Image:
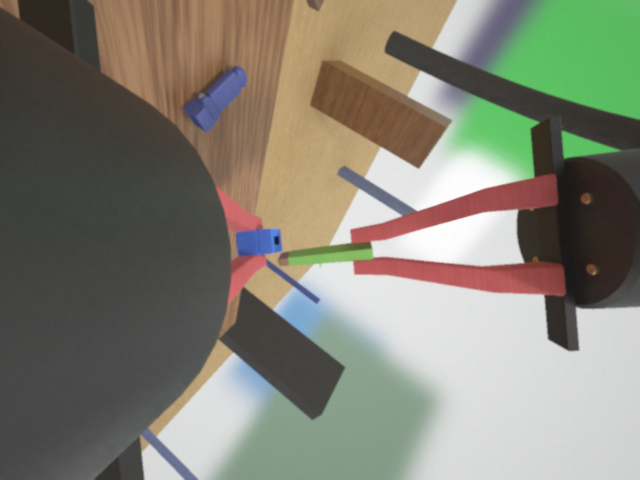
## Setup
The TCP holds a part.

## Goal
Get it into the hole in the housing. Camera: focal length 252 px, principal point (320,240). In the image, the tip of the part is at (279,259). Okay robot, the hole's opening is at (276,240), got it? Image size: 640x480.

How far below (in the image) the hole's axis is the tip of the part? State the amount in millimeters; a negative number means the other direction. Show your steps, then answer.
Tip at (279,259), hole at (276,240)
Gap along the axis ≈ 2.2 mm
Pushed straight in, it lands at (276,259)
Its miss has a component of 19.0 px down in the image
Scale that way ≈ 1.53 px/mm
Offset = 19.0 / 1.53 = 12.4 mm
Final answer: 12.4

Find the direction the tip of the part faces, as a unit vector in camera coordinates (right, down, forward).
[-0.98, 0.11, 0.15]

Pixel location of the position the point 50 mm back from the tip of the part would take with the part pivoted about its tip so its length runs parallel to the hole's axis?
(358,252)
